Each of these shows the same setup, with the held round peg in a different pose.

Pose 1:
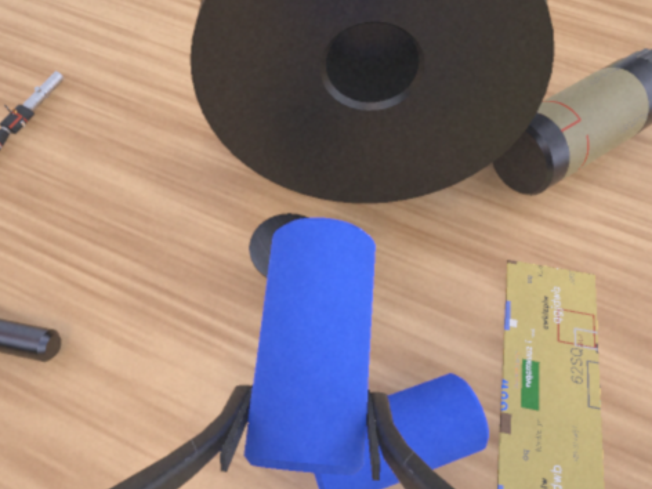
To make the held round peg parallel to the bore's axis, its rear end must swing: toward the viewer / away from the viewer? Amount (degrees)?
5.6 degrees toward
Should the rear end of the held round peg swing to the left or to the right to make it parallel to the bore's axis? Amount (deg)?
2.0 degrees right
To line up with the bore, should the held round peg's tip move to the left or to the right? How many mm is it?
12.8 mm right
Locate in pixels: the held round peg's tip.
[324, 238]
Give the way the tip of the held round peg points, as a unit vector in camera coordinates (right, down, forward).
[0.09, -0.94, 0.32]
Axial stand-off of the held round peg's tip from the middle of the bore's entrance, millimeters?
65.5 mm

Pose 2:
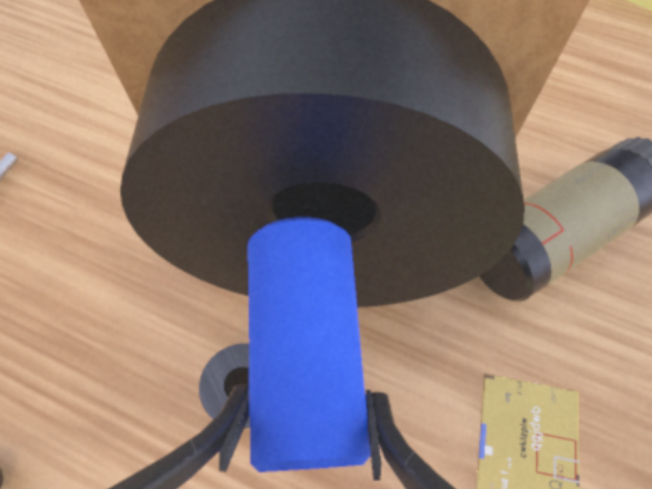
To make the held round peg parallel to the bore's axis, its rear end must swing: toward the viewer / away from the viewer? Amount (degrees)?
2.3 degrees toward
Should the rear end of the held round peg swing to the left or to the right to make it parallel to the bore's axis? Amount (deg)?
6.9 degrees left
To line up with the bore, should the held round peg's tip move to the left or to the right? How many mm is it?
6.7 mm right
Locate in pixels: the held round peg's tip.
[299, 239]
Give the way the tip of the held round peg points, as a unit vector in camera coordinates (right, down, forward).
[-0.06, -0.94, 0.35]
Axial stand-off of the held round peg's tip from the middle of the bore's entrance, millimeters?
10.0 mm

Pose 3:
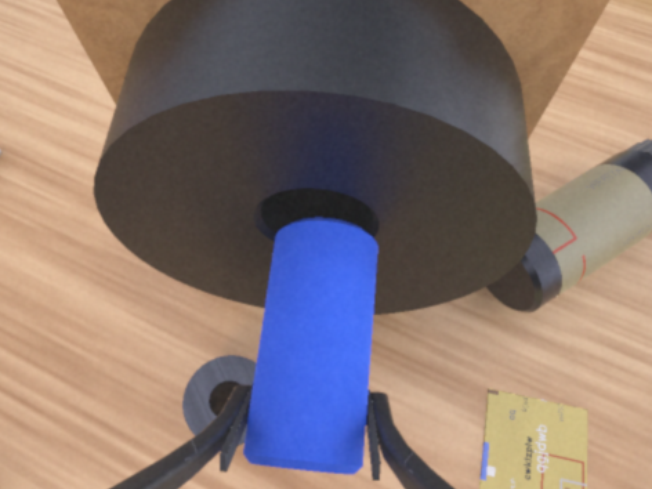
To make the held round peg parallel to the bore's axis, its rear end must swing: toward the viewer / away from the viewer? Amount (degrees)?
2.4 degrees toward
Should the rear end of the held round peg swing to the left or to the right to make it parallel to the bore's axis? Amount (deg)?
1.6 degrees right
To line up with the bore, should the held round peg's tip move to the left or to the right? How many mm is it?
3.5 mm left
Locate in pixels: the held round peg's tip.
[327, 239]
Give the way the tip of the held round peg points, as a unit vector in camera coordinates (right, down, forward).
[0.10, -0.94, 0.34]
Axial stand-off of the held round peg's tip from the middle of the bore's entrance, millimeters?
1.4 mm

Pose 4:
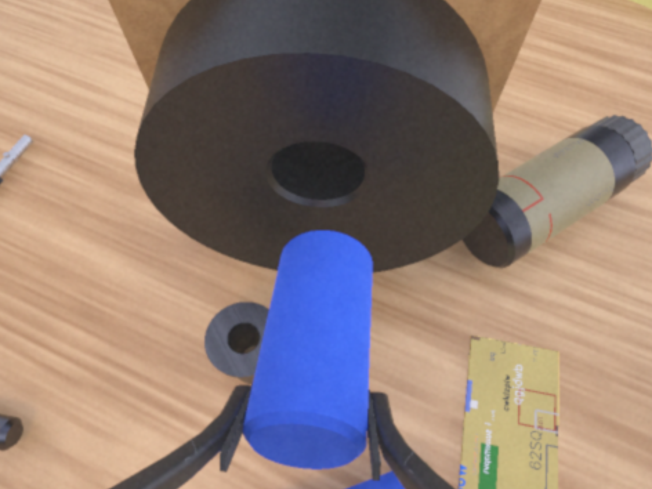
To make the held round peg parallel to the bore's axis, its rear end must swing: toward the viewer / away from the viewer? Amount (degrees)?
17.9 degrees away
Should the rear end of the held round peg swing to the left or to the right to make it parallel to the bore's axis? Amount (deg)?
3.1 degrees right
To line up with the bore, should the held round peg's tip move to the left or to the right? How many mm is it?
4.8 mm left
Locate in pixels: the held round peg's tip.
[326, 261]
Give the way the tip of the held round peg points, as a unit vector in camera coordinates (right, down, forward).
[0.09, -0.75, 0.66]
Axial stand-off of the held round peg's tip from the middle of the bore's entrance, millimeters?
28.8 mm

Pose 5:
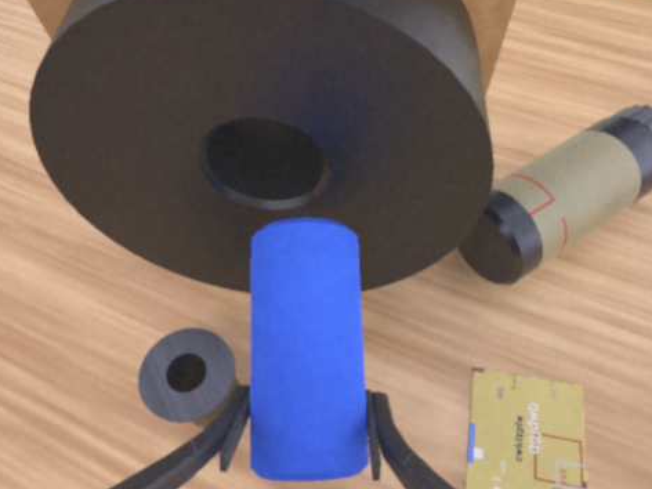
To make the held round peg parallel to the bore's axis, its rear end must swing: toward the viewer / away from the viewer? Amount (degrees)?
13.0 degrees toward
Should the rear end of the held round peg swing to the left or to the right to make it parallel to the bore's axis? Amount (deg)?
6.9 degrees left
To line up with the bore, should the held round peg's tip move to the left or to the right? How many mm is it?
13.1 mm left
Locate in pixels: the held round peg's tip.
[304, 235]
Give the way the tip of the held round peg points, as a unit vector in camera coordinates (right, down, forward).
[-0.03, -0.97, 0.23]
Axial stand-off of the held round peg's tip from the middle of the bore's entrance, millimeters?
12.4 mm

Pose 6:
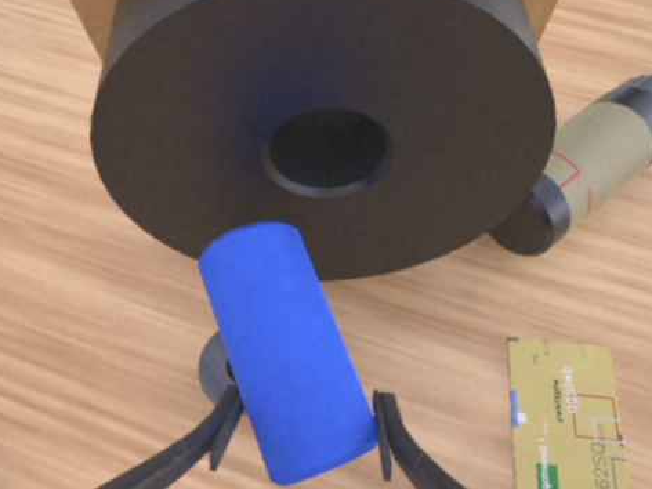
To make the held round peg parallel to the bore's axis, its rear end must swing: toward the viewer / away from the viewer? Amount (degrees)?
7.2 degrees toward
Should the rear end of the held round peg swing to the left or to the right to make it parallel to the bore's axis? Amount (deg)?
20.0 degrees left
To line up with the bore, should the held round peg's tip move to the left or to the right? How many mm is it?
22.4 mm right
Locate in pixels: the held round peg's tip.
[247, 245]
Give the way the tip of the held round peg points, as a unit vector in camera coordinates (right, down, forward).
[-0.37, -0.90, 0.25]
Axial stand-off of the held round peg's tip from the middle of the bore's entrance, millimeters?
17.5 mm

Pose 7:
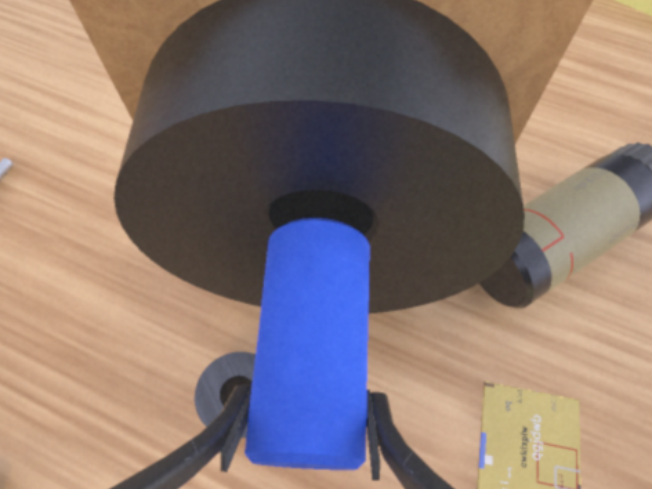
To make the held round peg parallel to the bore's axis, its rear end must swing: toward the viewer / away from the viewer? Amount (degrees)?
0.0 degrees
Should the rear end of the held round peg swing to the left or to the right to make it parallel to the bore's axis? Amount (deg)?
0.0 degrees
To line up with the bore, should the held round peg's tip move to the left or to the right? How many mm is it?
0.0 mm
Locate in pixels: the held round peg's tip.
[319, 241]
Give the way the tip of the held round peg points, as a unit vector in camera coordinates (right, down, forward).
[0.05, -0.92, 0.40]
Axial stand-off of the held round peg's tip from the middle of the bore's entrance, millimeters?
5.9 mm
